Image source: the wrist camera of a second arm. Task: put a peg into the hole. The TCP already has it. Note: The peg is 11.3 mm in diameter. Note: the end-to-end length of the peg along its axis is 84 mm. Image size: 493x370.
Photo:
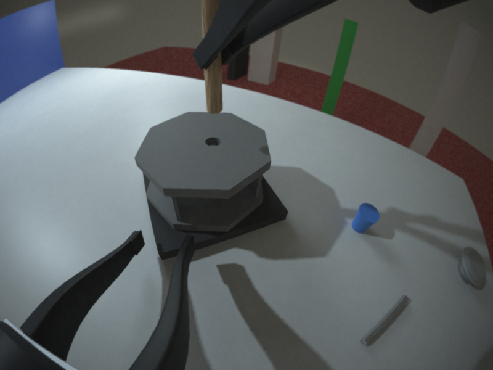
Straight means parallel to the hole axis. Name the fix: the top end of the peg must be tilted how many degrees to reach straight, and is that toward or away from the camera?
5 degrees toward the camera

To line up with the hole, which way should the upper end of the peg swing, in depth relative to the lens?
Toward the lens

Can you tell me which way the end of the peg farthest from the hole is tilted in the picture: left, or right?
Left

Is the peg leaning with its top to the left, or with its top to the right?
Top to the left

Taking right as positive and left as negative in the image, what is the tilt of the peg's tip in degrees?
3°

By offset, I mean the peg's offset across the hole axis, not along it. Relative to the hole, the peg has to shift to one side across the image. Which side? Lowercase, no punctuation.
left
